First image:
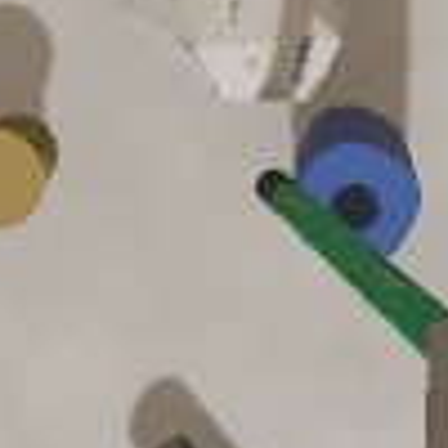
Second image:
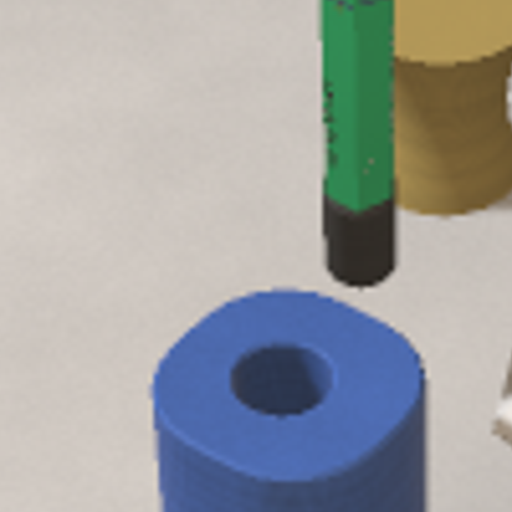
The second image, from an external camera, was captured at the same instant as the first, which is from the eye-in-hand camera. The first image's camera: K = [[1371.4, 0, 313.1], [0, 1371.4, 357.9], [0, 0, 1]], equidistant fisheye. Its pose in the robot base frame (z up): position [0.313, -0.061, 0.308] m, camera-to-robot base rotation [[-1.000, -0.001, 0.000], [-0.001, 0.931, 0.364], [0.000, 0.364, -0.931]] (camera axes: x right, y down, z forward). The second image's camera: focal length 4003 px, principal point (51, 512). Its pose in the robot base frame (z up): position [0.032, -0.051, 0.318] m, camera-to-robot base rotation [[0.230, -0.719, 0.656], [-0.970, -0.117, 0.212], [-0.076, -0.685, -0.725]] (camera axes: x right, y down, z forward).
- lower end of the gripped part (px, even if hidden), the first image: (272, 185)
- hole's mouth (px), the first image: (354, 207)
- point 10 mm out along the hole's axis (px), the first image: (356, 220)
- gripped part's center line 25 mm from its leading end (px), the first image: (300, 211)
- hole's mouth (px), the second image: (283, 377)
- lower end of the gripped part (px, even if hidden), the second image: (361, 262)
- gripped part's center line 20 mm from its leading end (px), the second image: (359, 149)
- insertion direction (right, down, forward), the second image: [0.08, 0.69, 0.72]
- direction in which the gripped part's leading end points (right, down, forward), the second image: [0.08, 0.49, 0.87]
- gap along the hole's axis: 0.8 mm
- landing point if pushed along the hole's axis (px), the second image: (361, 268)
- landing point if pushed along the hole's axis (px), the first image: (272, 184)
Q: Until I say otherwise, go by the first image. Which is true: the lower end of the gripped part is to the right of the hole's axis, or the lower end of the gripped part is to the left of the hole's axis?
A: left
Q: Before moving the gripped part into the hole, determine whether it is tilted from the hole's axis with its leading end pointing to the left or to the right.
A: left
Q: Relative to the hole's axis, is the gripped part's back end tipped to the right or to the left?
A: right
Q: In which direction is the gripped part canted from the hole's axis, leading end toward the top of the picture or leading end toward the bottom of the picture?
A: down
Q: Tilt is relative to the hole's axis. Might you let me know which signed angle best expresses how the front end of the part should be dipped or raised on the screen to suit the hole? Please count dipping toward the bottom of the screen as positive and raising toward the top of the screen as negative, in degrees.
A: -3°
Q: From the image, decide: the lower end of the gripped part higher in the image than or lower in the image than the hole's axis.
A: higher
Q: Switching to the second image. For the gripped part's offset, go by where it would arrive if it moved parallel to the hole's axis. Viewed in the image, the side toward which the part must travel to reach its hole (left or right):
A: Left
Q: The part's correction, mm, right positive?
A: -8.2 mm
